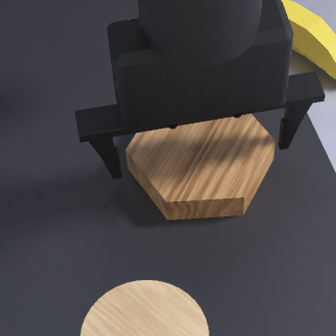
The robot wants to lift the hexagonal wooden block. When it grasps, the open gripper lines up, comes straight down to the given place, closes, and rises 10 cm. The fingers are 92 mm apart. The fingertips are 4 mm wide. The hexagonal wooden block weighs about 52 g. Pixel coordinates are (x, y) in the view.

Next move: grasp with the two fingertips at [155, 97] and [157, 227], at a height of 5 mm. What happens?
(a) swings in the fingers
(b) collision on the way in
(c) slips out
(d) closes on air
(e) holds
c
